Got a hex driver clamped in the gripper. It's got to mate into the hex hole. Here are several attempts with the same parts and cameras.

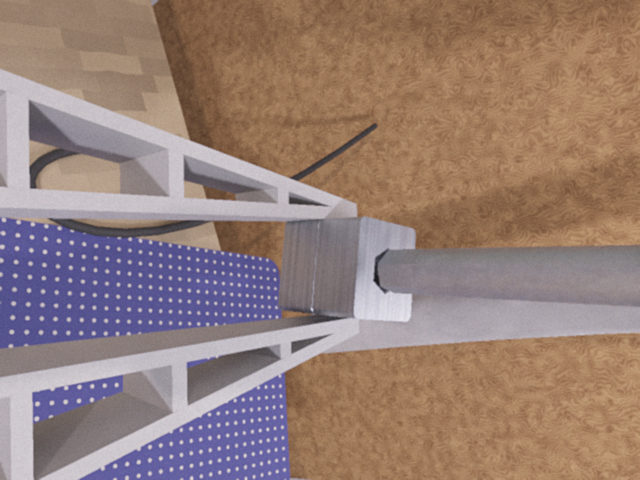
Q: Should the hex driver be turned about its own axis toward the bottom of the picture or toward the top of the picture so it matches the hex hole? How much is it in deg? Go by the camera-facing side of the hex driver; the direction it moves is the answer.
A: 16 degrees up

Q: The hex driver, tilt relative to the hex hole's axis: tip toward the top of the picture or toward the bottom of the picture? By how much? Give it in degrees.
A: 1 degree down

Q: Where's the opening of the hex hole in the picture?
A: [386, 271]

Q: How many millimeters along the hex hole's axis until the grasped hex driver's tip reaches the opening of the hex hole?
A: 4.3 mm

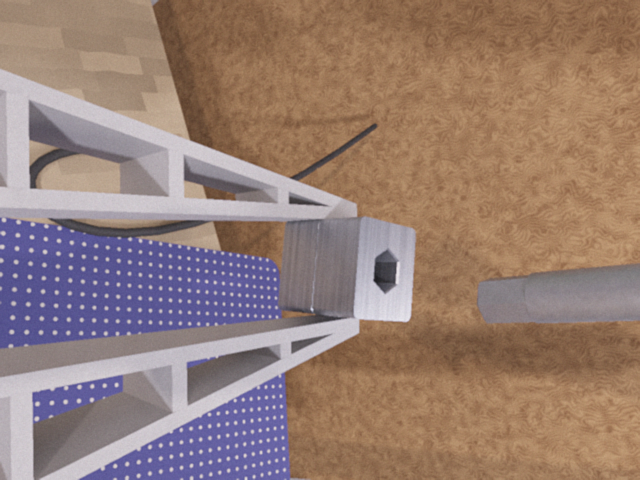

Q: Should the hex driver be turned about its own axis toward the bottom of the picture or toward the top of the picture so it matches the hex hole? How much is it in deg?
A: 16 degrees down

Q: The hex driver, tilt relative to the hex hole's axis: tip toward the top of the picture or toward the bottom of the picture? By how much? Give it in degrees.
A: 7 degrees down

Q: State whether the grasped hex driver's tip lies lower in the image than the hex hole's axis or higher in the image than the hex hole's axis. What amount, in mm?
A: 5.1 mm lower

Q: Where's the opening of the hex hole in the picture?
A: [386, 271]

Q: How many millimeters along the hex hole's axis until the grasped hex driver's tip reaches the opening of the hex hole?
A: 22.9 mm

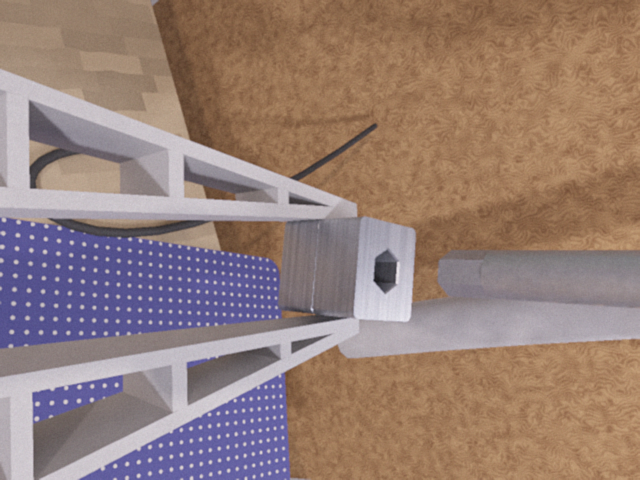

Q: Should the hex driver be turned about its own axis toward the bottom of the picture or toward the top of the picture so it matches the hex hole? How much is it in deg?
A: 0 degrees

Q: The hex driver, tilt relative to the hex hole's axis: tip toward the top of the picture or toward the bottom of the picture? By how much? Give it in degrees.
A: 0 degrees

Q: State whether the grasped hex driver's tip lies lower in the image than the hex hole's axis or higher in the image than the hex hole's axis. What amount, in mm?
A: 0.0 mm

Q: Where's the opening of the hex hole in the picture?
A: [386, 271]

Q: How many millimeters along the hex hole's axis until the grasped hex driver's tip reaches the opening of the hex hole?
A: 15.5 mm

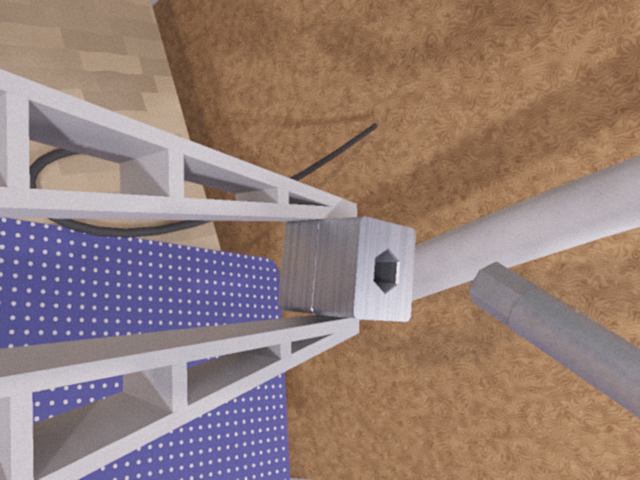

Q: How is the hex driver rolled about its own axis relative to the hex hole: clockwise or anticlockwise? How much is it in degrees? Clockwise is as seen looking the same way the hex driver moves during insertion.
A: 0 degrees

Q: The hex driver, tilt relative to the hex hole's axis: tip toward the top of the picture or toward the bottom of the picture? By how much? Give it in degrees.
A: 29 degrees up

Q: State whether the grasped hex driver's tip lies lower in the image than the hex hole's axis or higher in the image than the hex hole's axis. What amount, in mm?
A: 1.3 mm lower

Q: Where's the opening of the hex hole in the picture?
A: [386, 271]

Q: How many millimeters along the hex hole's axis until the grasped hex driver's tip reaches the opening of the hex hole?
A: 22.9 mm

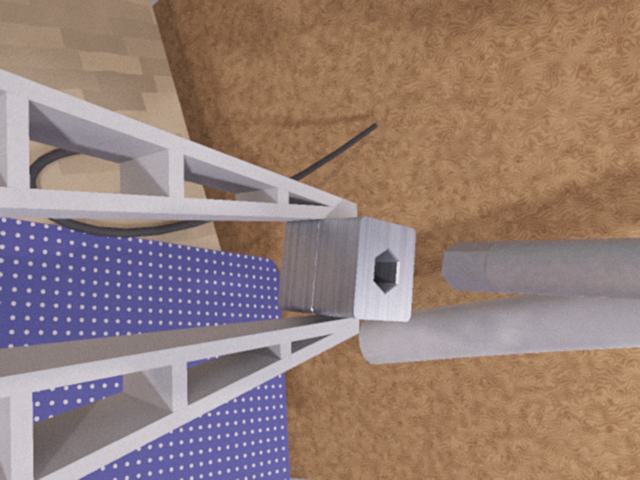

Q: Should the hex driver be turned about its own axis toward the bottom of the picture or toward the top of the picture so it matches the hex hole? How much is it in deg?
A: 0 degrees

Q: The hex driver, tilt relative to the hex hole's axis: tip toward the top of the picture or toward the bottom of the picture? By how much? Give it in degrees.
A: 0 degrees

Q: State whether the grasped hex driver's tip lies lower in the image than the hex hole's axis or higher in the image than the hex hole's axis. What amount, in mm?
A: 1.4 mm higher

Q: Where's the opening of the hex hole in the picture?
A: [386, 271]

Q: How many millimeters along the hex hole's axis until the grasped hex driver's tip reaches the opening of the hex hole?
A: 19.3 mm

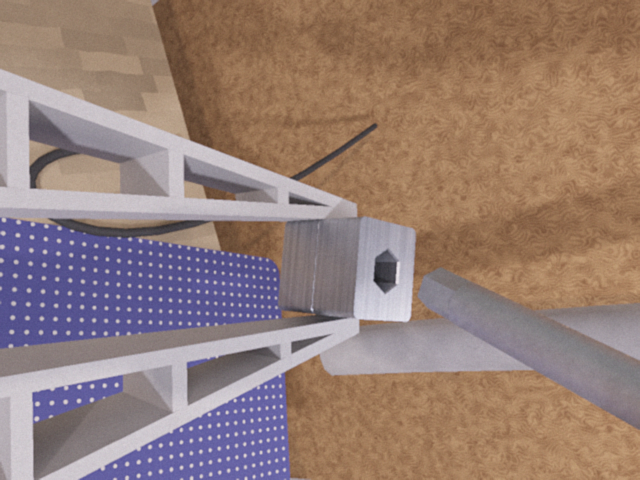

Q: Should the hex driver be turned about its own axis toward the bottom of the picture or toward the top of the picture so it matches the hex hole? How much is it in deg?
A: 2 degrees up

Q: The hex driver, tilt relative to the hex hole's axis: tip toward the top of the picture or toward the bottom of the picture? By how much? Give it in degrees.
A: 18 degrees up

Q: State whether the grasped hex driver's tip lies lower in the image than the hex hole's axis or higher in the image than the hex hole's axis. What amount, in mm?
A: 3.0 mm lower

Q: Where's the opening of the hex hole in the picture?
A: [386, 271]

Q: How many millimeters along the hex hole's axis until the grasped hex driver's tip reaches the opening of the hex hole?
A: 9.2 mm

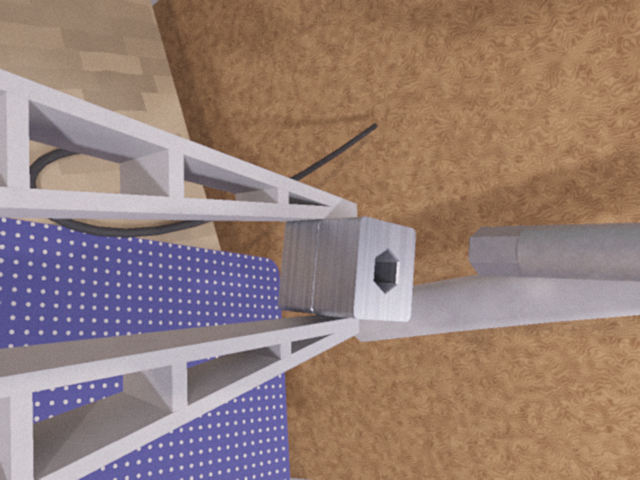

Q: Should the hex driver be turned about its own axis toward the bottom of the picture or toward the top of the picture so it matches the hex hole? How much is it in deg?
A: 2 degrees up

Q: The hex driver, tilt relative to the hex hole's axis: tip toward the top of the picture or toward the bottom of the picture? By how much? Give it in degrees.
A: 0 degrees

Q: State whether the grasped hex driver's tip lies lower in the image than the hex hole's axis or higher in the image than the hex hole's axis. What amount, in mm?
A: 4.4 mm higher

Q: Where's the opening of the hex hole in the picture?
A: [386, 271]

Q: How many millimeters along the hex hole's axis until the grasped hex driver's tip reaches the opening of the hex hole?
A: 23.5 mm
